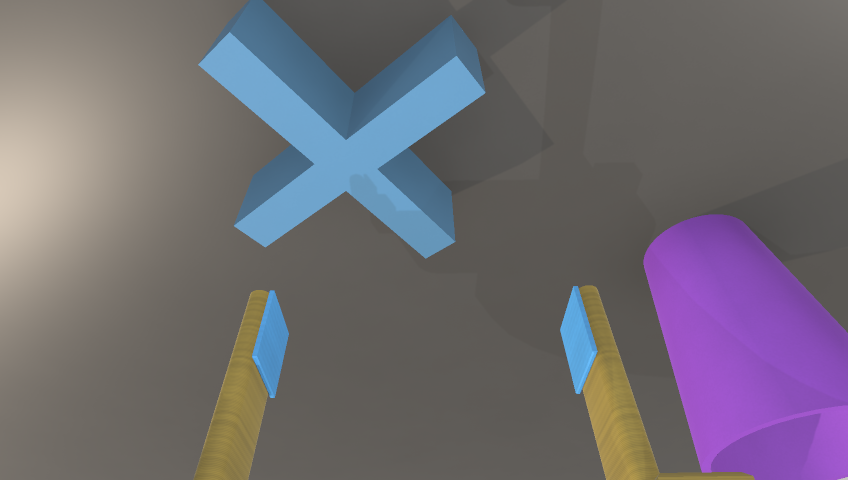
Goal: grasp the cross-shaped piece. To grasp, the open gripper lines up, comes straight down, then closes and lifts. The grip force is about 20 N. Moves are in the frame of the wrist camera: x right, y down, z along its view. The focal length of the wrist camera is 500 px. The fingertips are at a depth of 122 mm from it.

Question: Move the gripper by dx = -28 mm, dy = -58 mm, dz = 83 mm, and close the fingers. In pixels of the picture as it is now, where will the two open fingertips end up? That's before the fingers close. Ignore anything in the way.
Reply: [271, 140] and [440, 138]

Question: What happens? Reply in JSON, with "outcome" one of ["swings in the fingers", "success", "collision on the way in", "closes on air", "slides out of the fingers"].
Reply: {"outcome": "success"}
